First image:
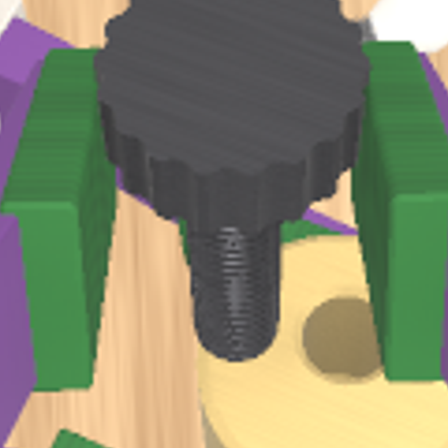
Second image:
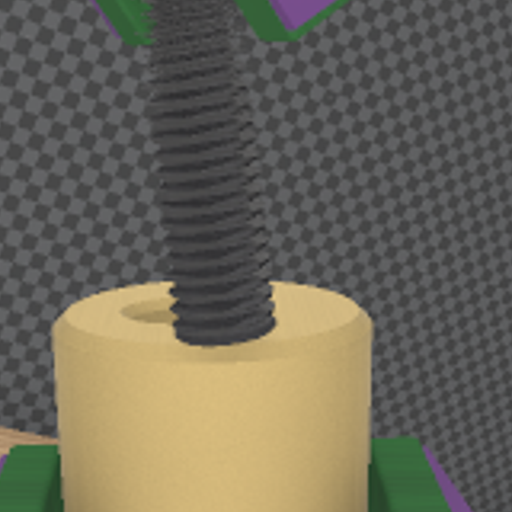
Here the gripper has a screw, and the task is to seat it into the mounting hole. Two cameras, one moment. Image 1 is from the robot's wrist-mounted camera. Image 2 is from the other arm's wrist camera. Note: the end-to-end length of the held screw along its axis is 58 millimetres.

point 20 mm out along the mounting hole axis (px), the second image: (177, 150)
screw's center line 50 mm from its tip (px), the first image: (232, 107)
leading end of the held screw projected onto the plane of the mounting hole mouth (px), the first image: (236, 327)
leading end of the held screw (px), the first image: (236, 325)
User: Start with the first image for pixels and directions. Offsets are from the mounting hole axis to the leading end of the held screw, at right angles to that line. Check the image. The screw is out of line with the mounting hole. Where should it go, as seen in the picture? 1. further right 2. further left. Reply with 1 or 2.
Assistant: 1
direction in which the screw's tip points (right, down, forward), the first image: [-0.02, 0.62, 0.78]
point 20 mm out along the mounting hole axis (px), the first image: (357, 275)
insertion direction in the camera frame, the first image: [-0.03, 0.54, 0.84]
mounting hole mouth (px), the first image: (347, 334)
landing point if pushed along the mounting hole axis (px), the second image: (225, 337)
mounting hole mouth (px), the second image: (181, 309)
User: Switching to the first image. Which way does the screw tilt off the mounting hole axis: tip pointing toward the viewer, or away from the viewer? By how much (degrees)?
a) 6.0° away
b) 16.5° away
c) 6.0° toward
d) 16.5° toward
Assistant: c
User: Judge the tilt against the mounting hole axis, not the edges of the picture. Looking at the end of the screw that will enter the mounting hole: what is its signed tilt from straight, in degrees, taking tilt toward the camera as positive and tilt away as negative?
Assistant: 6.0°
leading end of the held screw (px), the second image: (225, 331)
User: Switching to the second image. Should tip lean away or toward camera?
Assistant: toward
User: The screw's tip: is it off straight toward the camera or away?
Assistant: Away, by 2.4°.
